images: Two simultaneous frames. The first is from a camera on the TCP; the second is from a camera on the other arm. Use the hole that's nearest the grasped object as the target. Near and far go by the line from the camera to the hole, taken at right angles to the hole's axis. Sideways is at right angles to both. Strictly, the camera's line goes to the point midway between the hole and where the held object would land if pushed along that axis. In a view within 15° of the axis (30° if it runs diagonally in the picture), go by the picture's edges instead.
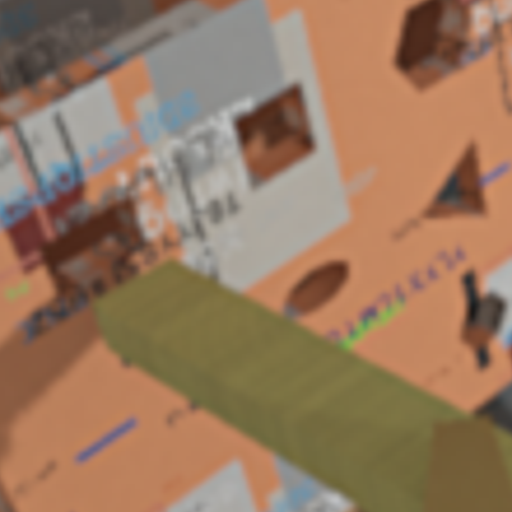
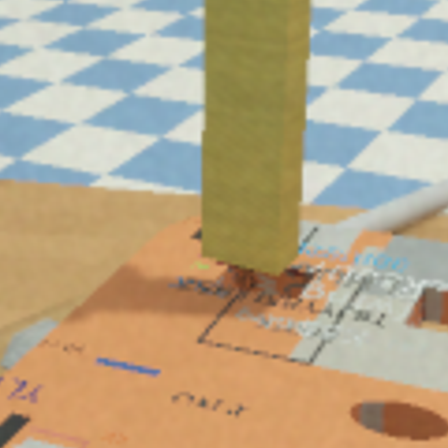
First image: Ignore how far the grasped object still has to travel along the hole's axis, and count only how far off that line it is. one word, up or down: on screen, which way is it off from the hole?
down
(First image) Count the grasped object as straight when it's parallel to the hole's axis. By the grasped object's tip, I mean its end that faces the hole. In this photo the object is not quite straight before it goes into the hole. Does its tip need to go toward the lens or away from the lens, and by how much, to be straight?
Toward the lens, 3°
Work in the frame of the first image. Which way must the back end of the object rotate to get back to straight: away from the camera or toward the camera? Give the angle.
Away from the camera, 3°
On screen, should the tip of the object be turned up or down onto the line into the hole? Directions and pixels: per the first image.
up
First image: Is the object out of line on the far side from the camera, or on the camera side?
On the far side from the camera, 5 mm.
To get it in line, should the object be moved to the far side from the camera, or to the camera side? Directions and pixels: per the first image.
To the camera side, 5 mm.
